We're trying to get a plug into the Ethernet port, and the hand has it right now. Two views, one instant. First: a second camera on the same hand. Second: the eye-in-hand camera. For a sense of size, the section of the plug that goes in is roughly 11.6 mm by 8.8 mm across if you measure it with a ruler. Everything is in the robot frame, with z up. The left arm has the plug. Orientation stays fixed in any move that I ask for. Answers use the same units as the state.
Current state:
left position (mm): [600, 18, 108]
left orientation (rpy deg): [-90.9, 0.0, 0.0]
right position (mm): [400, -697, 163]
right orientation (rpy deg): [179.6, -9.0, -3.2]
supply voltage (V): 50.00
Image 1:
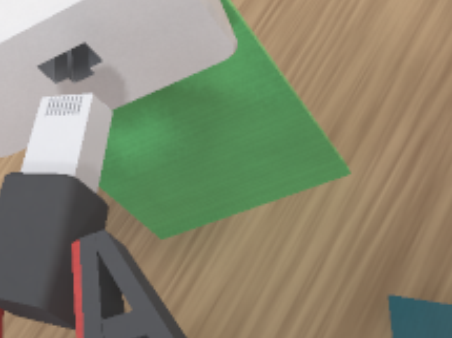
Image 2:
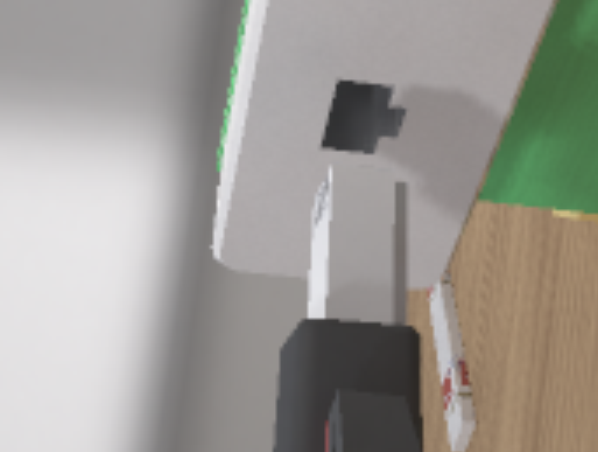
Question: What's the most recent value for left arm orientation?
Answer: [-90.9, 0.0, 0.0]
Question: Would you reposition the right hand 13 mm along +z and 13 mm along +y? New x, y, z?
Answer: [400, -684, 176]
